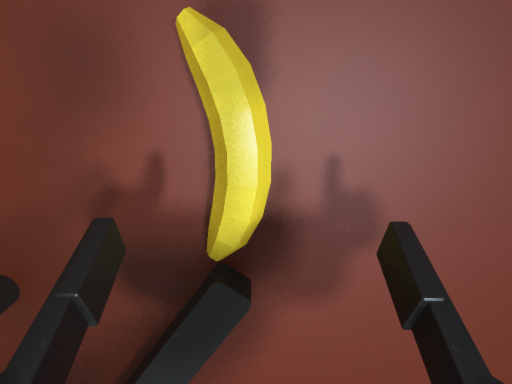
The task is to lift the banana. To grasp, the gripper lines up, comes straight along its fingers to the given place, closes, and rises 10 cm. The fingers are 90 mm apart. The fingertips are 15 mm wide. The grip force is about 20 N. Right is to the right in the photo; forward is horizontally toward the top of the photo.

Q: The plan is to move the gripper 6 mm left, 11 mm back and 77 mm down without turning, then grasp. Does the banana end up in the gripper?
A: Yes.

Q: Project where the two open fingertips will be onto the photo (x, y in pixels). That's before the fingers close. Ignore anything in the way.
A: [165, 197] and [320, 199]

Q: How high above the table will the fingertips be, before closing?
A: 8 mm
